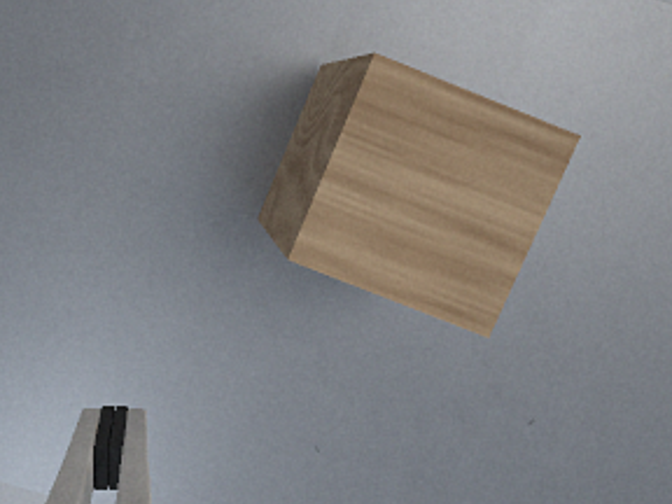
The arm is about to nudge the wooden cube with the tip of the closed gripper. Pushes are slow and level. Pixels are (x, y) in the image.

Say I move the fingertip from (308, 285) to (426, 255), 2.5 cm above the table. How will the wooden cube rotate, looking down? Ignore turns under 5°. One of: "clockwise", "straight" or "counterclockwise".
counterclockwise
